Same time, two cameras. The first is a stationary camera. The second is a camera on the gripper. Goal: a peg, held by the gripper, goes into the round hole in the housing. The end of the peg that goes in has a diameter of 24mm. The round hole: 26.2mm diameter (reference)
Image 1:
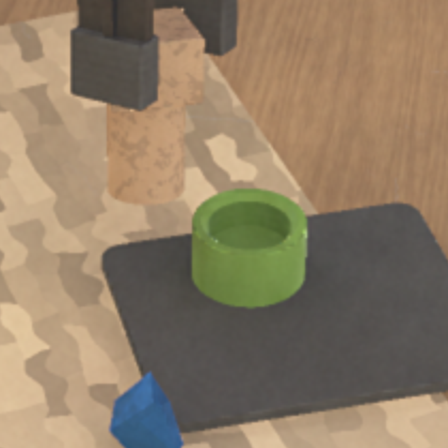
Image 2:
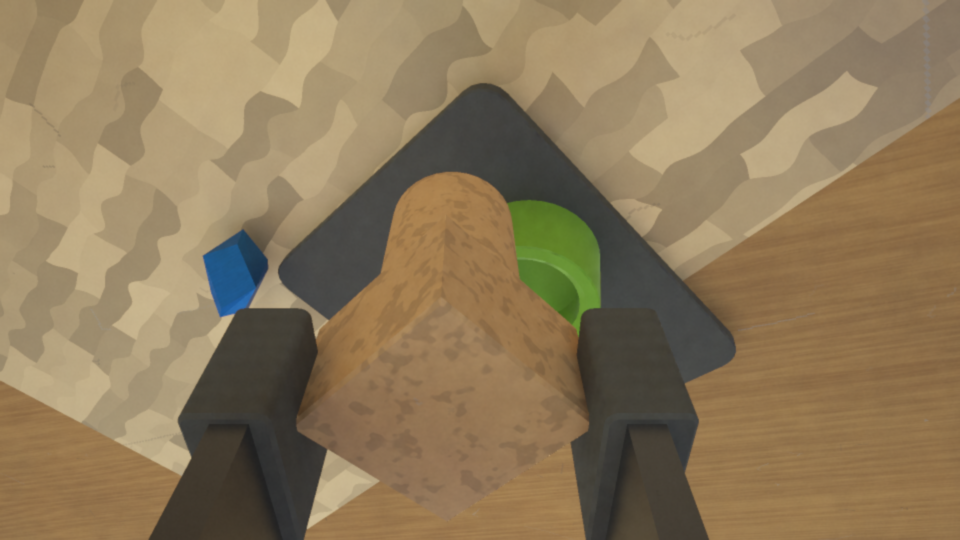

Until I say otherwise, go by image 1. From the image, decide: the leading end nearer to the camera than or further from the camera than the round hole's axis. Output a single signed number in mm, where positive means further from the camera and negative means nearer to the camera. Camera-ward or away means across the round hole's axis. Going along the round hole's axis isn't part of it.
1.4
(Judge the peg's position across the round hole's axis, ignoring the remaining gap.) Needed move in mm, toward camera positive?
1.4 mm
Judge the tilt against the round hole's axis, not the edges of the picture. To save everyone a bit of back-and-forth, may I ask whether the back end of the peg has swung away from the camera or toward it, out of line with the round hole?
Away
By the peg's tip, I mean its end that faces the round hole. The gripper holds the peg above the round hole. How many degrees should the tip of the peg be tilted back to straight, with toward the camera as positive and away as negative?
-11°
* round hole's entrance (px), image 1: [249, 220]
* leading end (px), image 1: [145, 188]
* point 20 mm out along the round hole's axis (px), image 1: [251, 168]
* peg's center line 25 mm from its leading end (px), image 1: [146, 114]
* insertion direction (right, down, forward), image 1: [0.06, 0.77, 0.63]
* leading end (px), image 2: [452, 227]
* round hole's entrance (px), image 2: [524, 307]
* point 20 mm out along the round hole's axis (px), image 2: [515, 368]
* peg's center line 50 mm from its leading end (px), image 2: [445, 408]
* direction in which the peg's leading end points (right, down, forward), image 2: [-0.02, -0.54, 0.84]
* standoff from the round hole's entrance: 10.9 mm
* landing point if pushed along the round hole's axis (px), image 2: [462, 199]
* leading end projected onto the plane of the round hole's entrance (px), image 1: [145, 217]
